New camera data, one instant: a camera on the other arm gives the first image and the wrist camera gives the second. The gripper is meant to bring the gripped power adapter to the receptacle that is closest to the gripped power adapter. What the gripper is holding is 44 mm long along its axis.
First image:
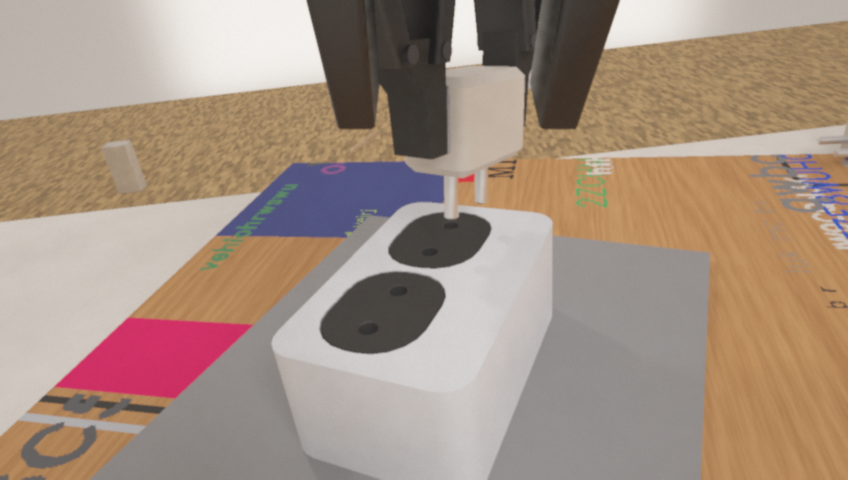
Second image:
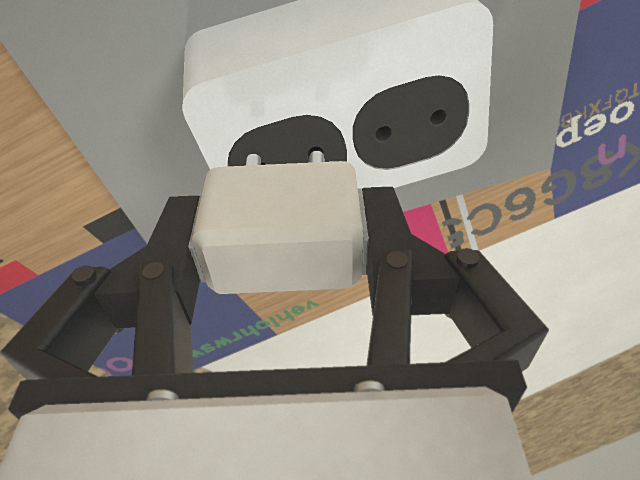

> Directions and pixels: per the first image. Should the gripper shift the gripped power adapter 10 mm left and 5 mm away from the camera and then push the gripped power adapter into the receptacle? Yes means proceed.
No. Swing the gripped power adapter's back end 4 degrees left and 8 degrees towards the camera, pivoting on its leading end. Turn it 10 degrees counterclockwise, as seen from its back end. Then make that move, and slide it straight in.
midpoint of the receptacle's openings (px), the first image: (440, 237)
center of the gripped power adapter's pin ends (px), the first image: (466, 209)
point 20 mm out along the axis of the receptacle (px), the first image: (434, 184)
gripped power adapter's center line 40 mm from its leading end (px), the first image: (466, 84)
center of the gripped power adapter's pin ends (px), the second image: (285, 157)
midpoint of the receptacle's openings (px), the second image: (288, 162)
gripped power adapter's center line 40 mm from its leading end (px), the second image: (281, 256)
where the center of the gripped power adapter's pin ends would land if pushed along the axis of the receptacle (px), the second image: (280, 135)
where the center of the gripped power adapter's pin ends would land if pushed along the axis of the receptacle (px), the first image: (469, 241)

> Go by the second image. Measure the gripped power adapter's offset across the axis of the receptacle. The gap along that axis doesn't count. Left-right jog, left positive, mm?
-1 mm

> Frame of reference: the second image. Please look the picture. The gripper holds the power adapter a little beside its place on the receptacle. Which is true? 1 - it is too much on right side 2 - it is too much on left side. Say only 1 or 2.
2

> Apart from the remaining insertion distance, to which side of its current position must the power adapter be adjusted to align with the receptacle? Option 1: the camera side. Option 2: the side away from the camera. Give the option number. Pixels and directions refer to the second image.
2

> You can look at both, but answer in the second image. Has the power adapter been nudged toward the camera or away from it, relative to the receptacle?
Toward it
